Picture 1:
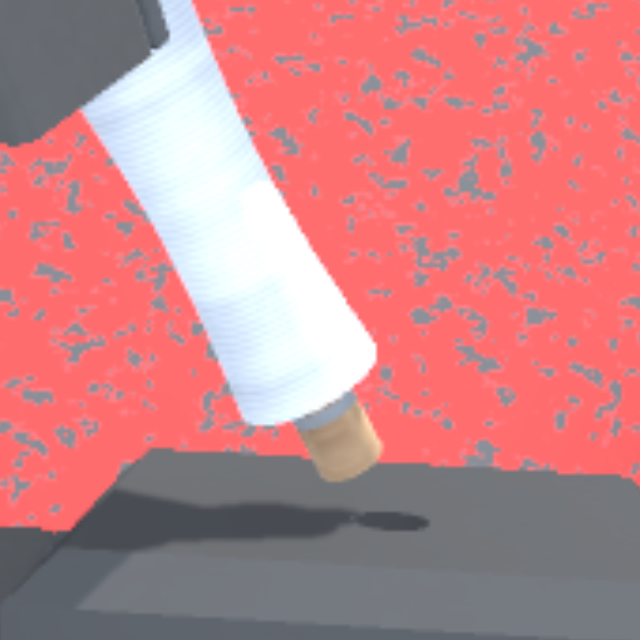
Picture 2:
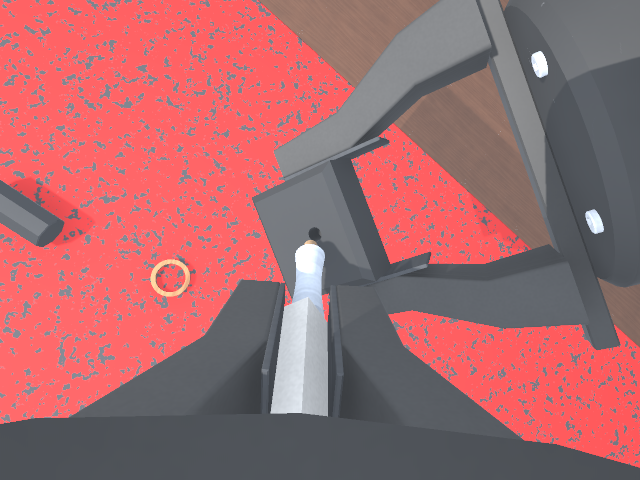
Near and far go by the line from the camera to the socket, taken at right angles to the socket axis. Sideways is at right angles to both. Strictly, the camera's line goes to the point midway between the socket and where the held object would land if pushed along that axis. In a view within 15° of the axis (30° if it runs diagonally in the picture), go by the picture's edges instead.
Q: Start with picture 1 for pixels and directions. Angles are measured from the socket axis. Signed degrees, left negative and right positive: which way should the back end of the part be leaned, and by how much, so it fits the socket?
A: +28°
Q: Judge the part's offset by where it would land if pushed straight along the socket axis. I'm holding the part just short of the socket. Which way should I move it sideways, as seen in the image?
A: Right.
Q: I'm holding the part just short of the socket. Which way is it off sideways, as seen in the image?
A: Left.
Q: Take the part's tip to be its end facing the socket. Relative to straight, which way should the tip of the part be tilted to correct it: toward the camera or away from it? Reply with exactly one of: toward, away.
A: toward
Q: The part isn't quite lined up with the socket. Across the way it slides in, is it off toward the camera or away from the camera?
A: away
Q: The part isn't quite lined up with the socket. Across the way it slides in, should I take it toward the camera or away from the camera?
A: toward
